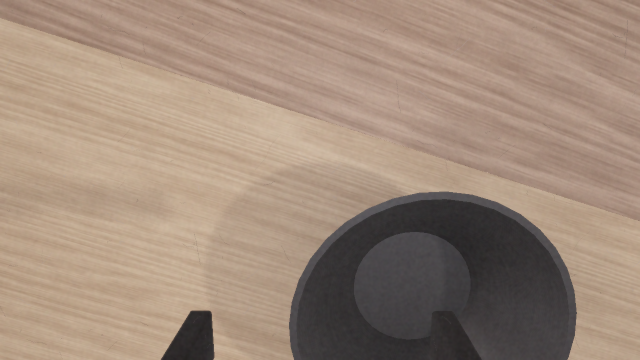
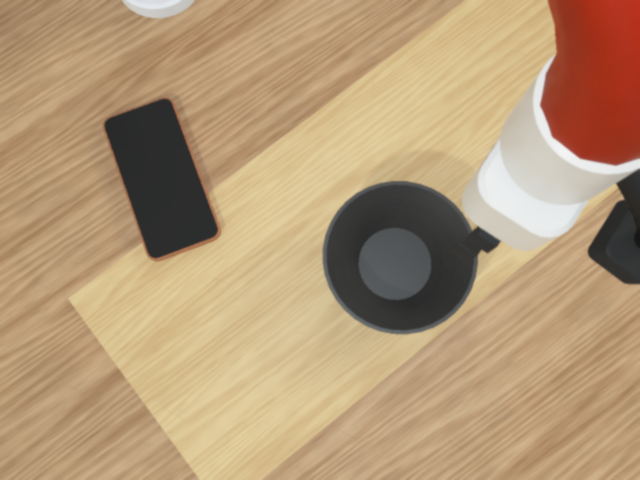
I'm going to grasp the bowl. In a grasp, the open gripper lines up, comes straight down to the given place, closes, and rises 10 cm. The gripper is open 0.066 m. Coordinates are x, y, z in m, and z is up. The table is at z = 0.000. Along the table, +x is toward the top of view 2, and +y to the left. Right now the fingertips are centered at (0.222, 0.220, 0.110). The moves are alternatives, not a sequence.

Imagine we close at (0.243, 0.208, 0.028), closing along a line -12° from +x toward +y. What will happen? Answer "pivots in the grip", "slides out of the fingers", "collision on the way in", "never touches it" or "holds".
collision on the way in

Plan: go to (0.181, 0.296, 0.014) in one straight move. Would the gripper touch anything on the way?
Yes

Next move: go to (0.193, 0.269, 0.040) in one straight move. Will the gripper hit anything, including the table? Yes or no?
No
